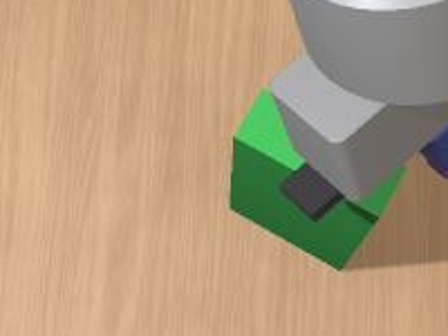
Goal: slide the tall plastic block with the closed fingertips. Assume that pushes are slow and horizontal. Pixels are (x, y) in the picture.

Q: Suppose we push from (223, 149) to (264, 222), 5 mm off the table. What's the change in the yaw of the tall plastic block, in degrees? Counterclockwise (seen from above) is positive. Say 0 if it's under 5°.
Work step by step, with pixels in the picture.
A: In the picture, it goes mostly down.
The center of mass is at (306, 190). Projected to the push's height, it's at (296, 218).
The push's line passes left of the center of mass.
Pushing down, left of the center of mass, turns it counterclockwise.
Answer: 12
